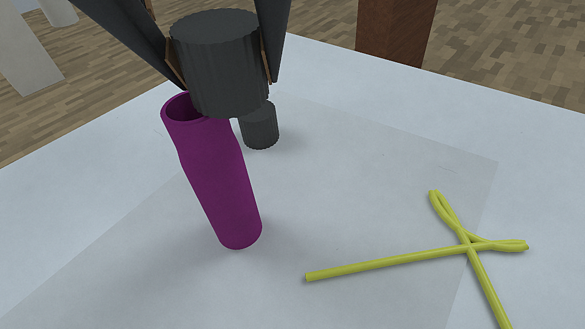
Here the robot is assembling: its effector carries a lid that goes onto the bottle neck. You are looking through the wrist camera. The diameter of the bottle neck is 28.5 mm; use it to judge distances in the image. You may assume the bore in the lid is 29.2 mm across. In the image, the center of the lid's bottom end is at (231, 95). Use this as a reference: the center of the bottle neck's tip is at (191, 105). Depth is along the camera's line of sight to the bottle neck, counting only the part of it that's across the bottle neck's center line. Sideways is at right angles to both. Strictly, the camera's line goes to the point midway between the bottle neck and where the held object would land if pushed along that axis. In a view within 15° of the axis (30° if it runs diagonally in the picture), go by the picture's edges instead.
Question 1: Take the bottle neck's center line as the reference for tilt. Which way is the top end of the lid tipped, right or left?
It's tipped right.
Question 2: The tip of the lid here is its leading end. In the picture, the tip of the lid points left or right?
left
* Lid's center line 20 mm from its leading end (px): (221, 52)
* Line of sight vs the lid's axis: 58°
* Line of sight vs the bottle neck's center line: 59°
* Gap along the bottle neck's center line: 2.4 mm
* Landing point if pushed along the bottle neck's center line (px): (232, 100)
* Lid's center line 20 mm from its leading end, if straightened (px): (219, 52)
